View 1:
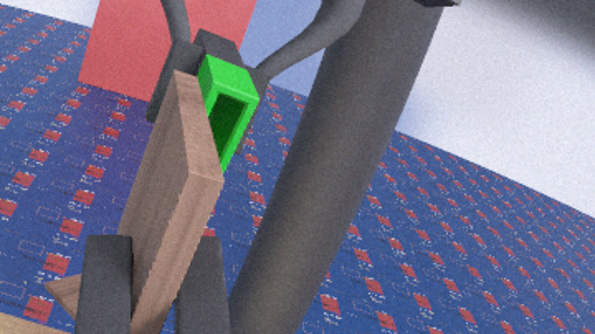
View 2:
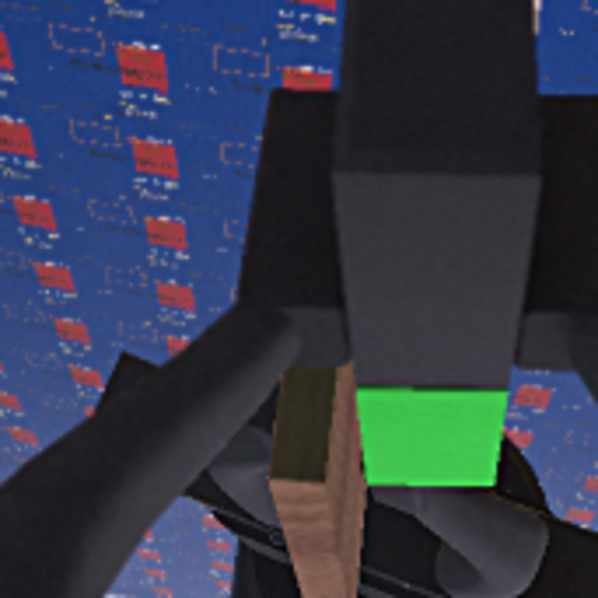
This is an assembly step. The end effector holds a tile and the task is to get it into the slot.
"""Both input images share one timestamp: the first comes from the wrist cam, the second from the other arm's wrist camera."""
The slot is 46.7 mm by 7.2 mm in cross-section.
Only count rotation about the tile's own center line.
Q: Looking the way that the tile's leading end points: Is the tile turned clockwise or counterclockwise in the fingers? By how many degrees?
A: 18° clockwise
